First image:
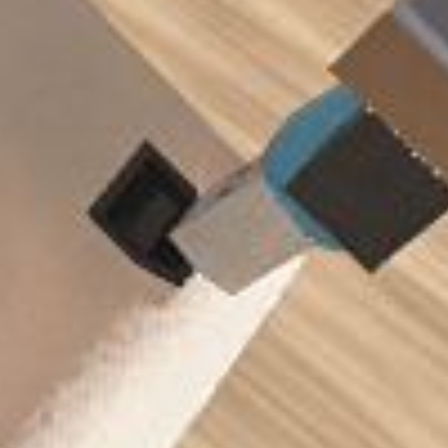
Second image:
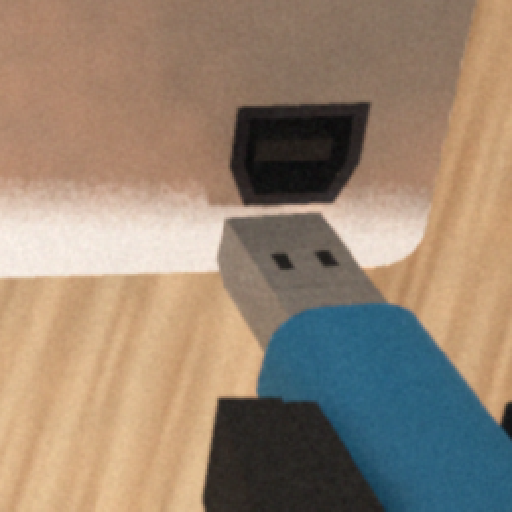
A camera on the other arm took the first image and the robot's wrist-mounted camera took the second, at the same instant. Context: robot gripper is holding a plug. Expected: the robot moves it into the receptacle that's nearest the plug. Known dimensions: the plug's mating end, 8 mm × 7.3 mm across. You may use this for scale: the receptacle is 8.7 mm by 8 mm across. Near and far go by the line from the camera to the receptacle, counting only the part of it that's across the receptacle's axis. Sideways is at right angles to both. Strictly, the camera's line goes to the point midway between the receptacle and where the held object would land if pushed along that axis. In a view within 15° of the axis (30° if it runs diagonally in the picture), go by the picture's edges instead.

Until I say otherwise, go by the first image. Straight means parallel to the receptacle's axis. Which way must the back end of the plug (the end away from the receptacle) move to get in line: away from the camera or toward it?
Toward it

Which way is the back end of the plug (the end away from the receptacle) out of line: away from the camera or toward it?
Away from the camera

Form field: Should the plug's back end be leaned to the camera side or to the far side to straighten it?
The back end should be leaned 7° to the camera side.

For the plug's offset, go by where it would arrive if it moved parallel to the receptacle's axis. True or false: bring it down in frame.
False

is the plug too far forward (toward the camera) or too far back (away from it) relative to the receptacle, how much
too far forward, 4.0 mm

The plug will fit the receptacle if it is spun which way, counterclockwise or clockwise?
counterclockwise
